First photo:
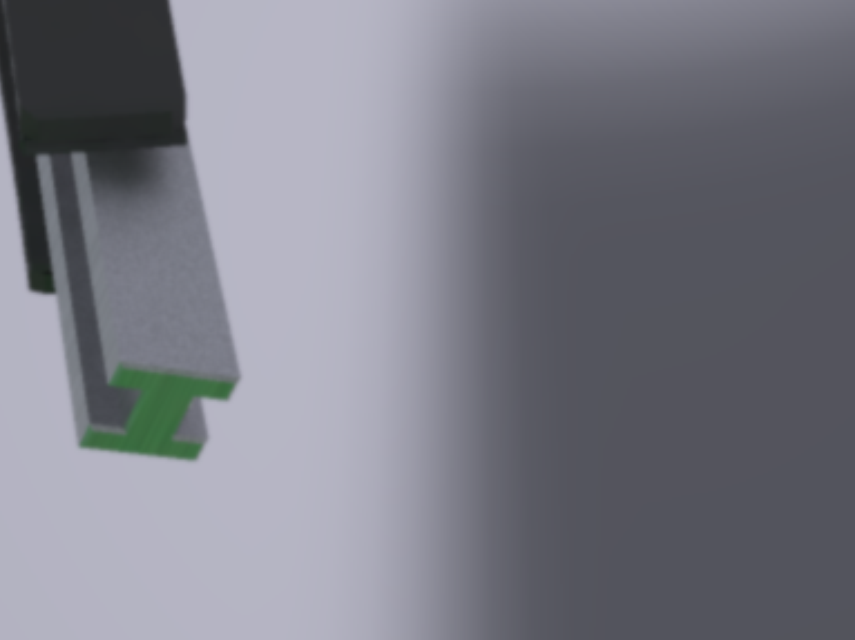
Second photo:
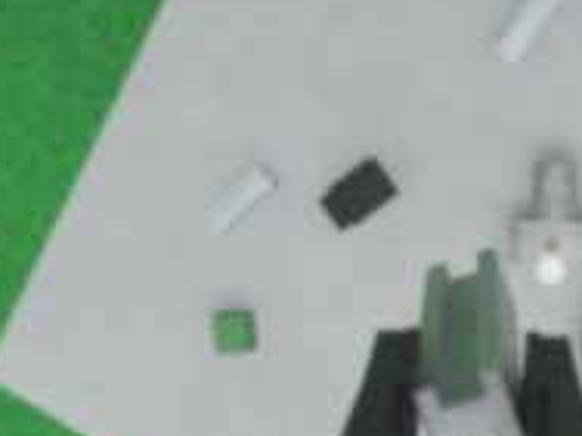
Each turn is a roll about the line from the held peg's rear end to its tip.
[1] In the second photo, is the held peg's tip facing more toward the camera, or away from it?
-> Away
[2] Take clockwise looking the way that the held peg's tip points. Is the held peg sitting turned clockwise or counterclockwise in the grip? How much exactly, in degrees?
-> Counterclockwise, 20°
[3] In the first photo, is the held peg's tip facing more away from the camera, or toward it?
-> Toward
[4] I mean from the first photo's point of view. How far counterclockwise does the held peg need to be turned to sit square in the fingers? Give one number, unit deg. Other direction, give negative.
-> +20
